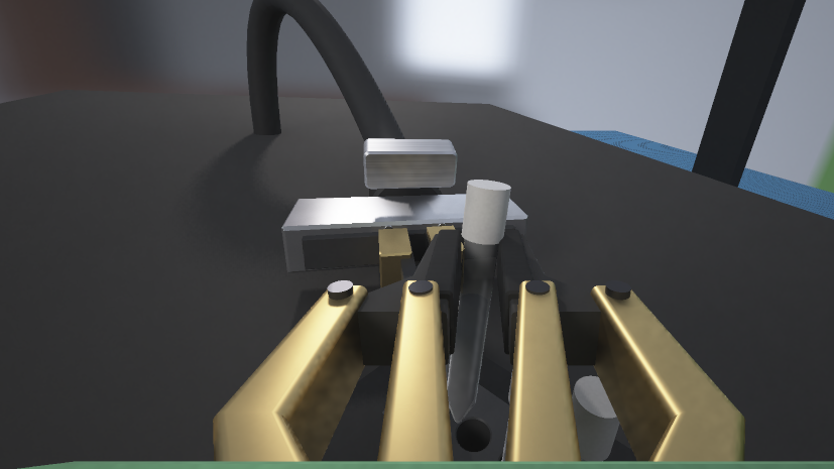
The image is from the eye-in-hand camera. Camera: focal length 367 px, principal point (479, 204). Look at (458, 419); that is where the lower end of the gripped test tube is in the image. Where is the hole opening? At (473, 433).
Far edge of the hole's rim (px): (474, 418)
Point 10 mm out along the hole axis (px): (476, 411)
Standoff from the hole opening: 7 mm
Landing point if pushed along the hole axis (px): (456, 434)
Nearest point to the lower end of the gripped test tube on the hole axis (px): (475, 419)
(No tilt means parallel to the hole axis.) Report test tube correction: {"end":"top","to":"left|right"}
{"end":"top","to":"left"}
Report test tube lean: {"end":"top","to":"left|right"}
{"end":"top","to":"right"}
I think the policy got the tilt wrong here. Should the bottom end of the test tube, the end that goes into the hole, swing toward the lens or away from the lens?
away
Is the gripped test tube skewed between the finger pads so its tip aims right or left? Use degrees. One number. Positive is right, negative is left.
-7
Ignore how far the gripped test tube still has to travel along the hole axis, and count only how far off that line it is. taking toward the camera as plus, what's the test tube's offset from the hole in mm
+1 mm
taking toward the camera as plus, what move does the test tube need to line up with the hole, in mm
-1 mm
